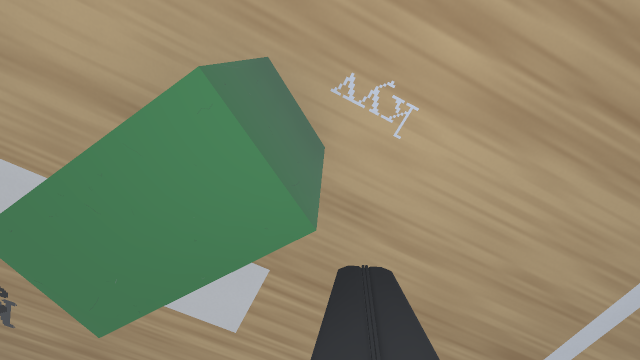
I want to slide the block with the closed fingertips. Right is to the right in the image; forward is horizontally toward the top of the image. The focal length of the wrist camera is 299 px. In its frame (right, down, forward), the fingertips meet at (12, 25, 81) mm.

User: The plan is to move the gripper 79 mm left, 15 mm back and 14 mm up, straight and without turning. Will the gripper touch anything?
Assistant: No

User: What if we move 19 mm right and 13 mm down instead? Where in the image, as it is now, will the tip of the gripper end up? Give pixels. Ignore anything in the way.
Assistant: (421, 245)

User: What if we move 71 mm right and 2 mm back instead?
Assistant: (632, 286)

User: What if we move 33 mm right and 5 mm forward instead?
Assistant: (494, 259)
